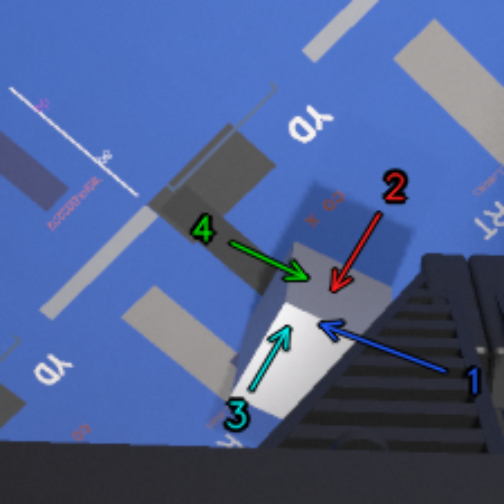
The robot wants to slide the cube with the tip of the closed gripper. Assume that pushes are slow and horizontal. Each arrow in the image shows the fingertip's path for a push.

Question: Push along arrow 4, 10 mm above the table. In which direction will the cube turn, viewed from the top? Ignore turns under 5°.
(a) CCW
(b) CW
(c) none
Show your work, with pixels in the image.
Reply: The push goes from (231, 242) to (305, 277).
In the image, it goes mostly right.
The center of mass is at (315, 338). Projected to the push's height, it's at (316, 320).
The push's line passes above the center of mass.
Pushing right, above the center of mass, turns it clockwise.
Answer: b
